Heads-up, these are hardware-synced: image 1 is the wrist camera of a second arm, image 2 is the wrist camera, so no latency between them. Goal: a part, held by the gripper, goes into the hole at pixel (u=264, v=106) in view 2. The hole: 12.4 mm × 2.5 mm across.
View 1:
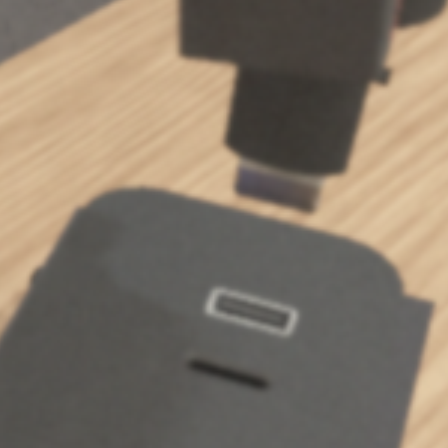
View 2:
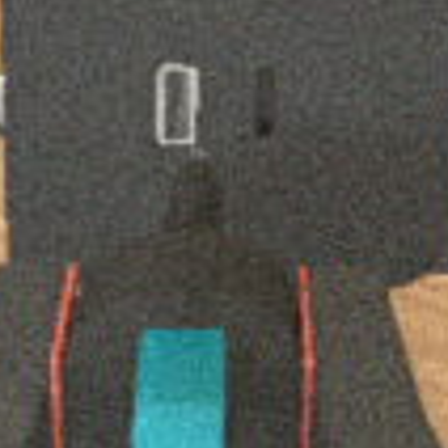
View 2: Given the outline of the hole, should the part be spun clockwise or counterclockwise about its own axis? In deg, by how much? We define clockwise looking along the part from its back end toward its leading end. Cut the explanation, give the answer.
0°
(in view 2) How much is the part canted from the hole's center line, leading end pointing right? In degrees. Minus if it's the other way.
0
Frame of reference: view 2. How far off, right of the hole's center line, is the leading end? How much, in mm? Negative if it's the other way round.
-10.0
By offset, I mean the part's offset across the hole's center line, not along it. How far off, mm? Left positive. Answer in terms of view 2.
10.0 mm
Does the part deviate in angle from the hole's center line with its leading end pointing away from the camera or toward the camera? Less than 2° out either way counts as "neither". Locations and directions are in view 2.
neither
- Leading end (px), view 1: (274, 200)
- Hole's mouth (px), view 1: (228, 370)
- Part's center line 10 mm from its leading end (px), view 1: (287, 141)
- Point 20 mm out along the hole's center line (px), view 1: (249, 271)
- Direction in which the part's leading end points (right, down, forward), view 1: [-0.02, 0.69, 0.73]
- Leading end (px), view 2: (196, 185)
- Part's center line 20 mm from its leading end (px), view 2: (191, 270)
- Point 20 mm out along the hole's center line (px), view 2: (268, 169)
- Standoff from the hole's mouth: 24.9 mm
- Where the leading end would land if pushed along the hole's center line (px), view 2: (201, 104)
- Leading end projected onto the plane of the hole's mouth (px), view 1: (246, 327)
